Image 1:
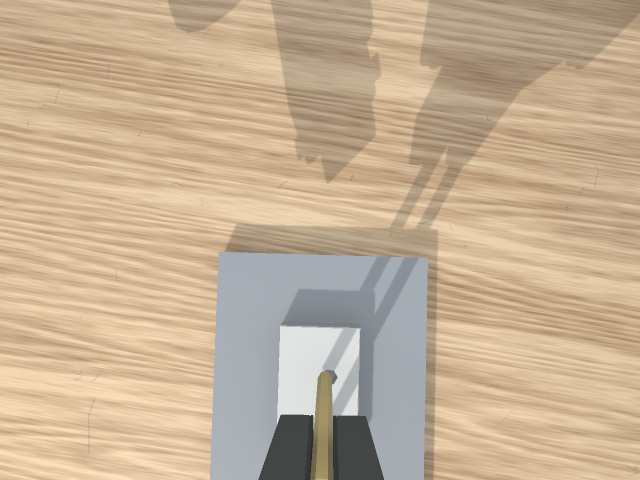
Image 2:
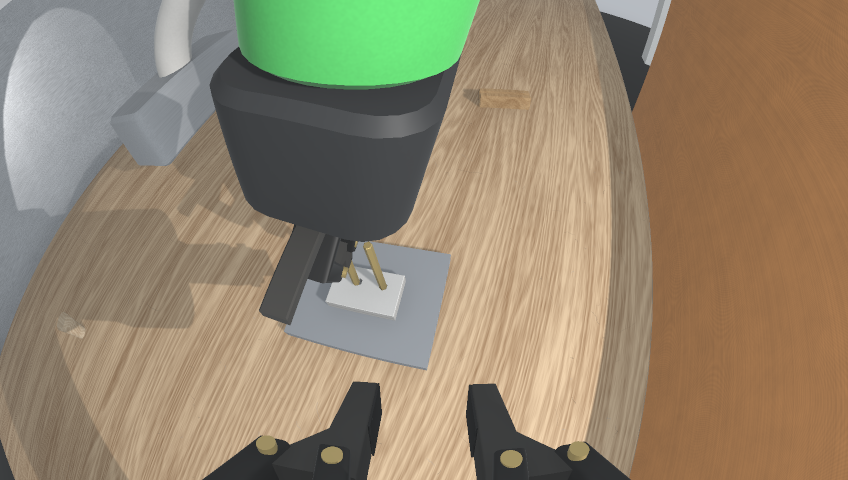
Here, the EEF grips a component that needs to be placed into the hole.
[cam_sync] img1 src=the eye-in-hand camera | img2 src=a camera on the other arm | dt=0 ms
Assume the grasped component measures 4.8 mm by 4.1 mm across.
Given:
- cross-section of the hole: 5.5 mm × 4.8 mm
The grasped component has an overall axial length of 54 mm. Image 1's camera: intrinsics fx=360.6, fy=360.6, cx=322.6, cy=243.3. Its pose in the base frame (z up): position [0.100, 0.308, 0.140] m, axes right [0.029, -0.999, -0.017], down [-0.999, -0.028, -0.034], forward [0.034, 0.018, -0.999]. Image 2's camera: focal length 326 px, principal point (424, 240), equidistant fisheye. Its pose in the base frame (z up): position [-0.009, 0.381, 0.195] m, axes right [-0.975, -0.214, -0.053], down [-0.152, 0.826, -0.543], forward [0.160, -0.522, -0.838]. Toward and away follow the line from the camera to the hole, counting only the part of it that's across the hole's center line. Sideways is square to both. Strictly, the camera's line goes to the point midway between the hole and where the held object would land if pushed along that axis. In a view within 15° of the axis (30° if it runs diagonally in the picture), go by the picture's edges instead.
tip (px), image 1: (324, 377)
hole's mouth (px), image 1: (329, 377)
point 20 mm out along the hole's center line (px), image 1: (329, 400)
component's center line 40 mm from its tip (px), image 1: (322, 447)
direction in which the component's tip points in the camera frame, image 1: [0.02, -0.03, 1.00]
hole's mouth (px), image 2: (358, 281)
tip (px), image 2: (356, 282)
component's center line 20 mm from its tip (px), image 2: (350, 267)
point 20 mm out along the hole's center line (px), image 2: (350, 266)
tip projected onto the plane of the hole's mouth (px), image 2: (356, 283)
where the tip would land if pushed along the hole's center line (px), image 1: (324, 375)
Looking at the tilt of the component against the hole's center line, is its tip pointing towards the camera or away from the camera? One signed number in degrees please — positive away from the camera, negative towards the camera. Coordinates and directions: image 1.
-4
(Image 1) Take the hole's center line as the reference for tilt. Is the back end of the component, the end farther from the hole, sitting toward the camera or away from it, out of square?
Away from it
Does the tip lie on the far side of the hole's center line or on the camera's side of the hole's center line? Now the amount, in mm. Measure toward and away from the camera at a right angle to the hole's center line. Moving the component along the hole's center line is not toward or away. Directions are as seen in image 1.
camera's side, 0.4 mm
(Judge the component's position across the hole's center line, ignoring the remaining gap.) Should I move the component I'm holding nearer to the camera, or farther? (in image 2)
I should move it farther.
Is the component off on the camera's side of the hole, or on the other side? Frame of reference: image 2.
the camera's side
